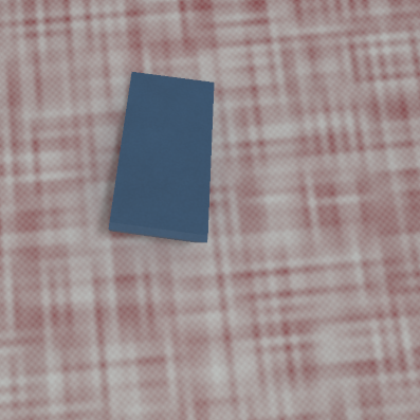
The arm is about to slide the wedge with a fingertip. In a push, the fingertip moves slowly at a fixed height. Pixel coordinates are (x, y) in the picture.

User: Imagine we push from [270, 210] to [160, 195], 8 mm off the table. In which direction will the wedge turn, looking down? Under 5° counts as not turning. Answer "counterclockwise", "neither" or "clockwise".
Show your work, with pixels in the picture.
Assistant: In the picture, it goes mostly left.
The center of mass is at [161, 174].
The push's line passes below the center of mass.
Pushing left, below the center of mass, turns it clockwise.
Answer: clockwise
